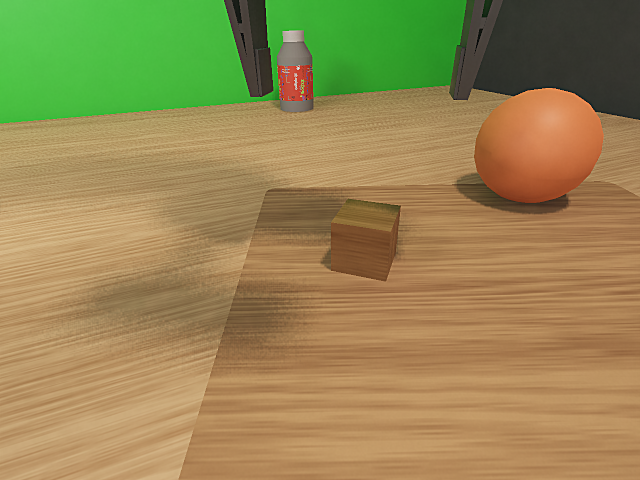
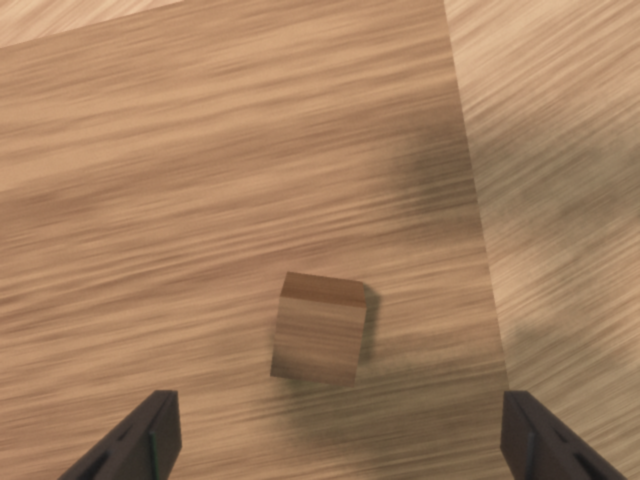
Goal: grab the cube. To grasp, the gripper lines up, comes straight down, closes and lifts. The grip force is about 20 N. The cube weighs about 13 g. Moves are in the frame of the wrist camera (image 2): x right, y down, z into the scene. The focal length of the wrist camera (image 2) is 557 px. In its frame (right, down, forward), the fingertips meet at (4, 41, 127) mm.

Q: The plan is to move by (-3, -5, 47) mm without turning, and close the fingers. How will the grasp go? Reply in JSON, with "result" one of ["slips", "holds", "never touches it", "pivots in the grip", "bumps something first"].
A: {"result": "never touches it"}

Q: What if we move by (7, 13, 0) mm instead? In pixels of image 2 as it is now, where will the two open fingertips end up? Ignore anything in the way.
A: (210, 476) and (532, 479)

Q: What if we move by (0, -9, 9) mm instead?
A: (189, 372) and (489, 372)

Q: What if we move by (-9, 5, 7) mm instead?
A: (149, 429) and (453, 430)

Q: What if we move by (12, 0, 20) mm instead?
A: (242, 394) and (520, 394)

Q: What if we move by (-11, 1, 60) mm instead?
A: (191, 365) and (409, 365)

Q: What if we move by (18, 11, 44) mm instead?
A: (274, 407) and (514, 408)
